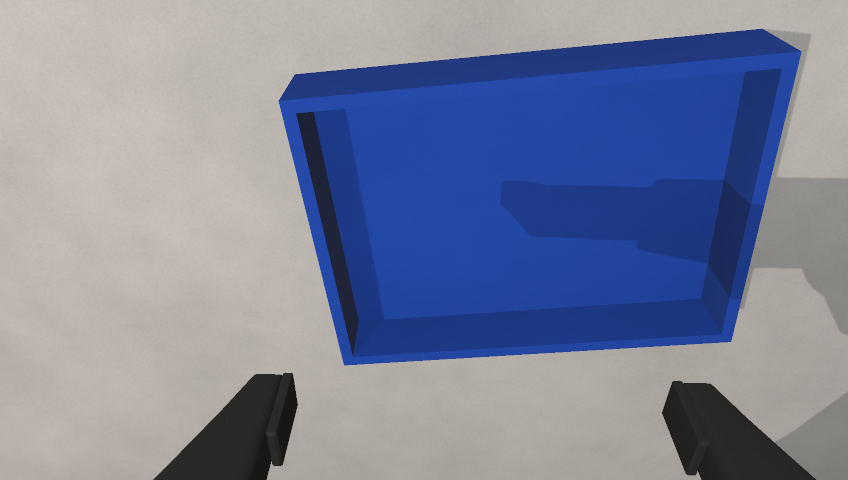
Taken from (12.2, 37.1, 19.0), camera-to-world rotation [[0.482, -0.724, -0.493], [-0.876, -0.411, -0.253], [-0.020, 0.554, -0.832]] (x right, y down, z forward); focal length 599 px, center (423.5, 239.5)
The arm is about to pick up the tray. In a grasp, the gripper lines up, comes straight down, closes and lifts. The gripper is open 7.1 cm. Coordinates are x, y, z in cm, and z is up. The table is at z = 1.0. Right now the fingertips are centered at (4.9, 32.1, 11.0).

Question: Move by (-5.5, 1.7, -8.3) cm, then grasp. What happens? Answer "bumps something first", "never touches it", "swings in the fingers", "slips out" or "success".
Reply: success

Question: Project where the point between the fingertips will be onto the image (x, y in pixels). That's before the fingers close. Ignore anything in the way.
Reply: (340, 285)

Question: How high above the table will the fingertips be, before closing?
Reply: 1.7 cm

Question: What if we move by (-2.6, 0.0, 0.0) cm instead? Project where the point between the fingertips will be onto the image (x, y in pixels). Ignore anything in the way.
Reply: (415, 465)

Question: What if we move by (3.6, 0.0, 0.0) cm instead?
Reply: (598, 258)
